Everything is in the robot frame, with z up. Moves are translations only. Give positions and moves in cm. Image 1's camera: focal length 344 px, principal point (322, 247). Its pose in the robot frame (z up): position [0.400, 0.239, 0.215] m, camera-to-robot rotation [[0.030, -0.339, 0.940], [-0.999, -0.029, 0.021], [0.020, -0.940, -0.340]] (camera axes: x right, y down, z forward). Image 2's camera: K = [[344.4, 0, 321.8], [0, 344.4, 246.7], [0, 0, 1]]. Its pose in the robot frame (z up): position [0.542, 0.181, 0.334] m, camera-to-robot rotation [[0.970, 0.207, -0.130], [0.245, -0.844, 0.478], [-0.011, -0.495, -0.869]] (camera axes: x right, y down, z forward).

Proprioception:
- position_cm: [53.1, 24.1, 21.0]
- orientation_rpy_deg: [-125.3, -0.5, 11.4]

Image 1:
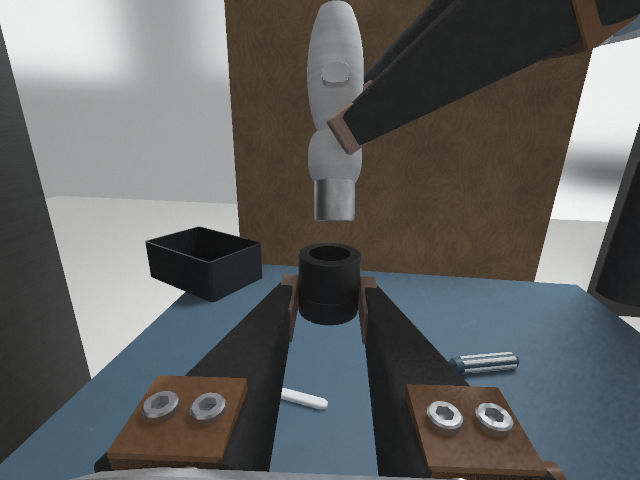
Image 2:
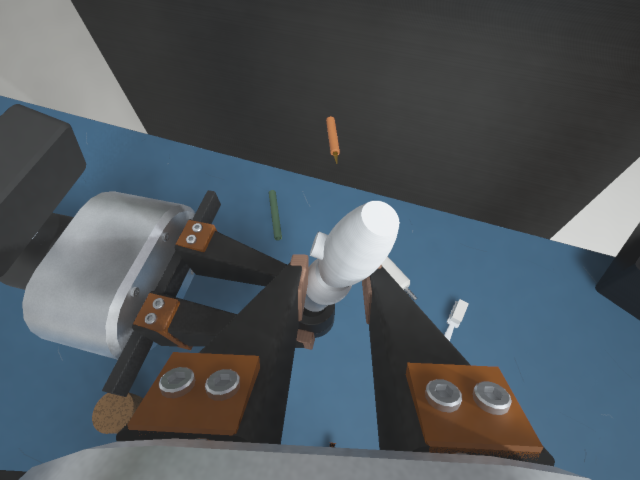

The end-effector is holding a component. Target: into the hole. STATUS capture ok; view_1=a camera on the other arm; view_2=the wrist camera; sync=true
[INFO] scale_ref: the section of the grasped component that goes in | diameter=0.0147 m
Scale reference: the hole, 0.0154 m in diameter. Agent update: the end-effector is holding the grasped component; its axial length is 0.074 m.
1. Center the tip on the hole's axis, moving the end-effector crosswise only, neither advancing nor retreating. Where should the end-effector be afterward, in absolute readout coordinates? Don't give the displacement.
[52.9, 24.2, 21.0]
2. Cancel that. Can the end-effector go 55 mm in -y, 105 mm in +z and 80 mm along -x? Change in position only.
[-8.0, -5.5, 10.5]
